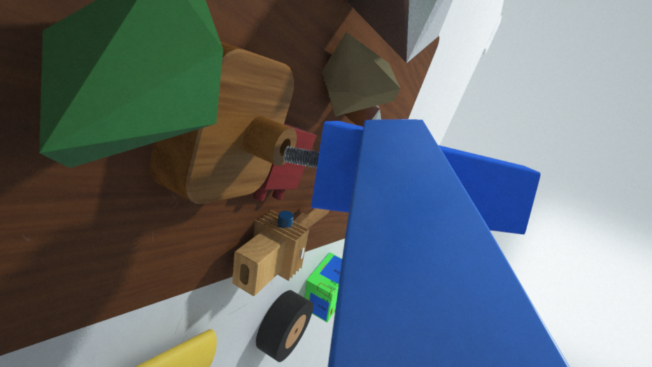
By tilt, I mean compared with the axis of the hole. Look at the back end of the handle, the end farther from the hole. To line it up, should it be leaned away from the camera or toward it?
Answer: Toward it

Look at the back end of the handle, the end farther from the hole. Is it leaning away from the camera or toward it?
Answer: Away

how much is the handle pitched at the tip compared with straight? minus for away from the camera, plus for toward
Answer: +11.0°

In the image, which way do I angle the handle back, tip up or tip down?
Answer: Tip up

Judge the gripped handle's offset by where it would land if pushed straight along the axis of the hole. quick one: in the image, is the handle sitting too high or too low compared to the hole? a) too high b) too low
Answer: b

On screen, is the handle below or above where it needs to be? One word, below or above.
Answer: below

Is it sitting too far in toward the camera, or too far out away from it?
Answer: Too far in toward the camera

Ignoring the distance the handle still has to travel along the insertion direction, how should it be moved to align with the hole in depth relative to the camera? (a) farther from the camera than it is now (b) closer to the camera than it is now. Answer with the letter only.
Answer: a
